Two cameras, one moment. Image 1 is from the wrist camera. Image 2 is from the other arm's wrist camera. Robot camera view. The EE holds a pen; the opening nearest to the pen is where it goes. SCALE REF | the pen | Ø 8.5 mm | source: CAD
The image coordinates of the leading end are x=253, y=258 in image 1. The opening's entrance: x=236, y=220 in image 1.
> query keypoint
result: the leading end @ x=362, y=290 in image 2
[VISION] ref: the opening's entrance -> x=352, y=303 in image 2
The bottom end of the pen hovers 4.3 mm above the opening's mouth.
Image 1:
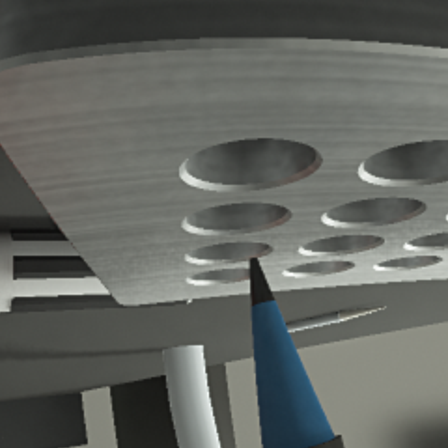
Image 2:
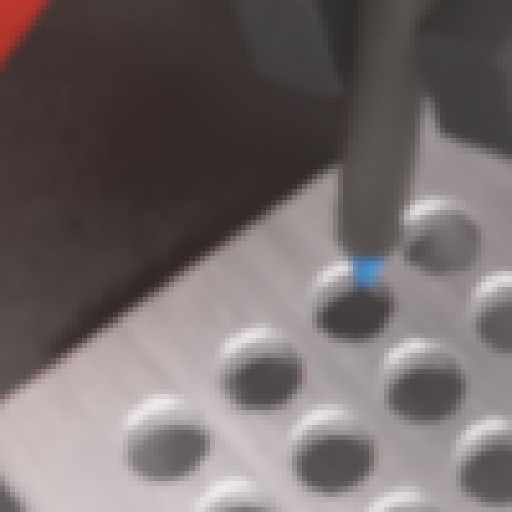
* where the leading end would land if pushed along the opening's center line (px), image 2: x=364, y=306
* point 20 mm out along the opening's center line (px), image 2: x=341, y=229
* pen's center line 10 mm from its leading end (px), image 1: x=275, y=357
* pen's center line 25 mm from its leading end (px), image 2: x=372, y=207
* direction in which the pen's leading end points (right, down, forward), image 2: [-0.15, 0.47, 0.87]
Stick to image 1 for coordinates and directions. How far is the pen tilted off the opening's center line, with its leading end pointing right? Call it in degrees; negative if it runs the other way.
-7
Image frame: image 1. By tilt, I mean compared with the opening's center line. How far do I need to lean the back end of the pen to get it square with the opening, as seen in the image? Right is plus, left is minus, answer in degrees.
-7°
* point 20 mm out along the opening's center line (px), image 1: x=257, y=420
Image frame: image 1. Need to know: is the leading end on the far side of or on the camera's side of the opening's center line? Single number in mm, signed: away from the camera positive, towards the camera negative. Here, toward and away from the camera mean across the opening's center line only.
-1
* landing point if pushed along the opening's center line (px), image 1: x=250, y=216
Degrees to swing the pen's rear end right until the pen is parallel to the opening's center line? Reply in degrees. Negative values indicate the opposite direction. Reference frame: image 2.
-6
